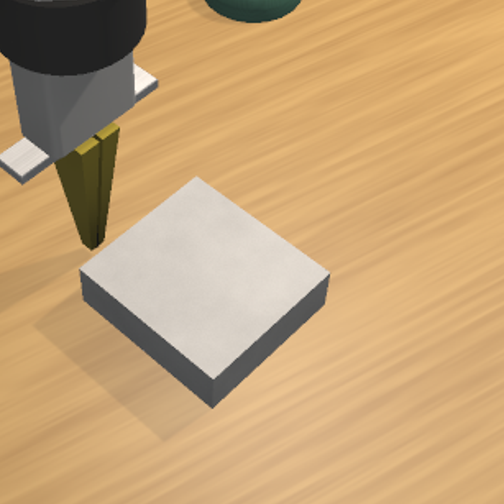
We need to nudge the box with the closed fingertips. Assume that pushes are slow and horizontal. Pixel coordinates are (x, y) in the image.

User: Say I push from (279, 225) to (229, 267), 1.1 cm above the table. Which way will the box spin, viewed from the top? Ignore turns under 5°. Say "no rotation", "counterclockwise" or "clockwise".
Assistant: no rotation
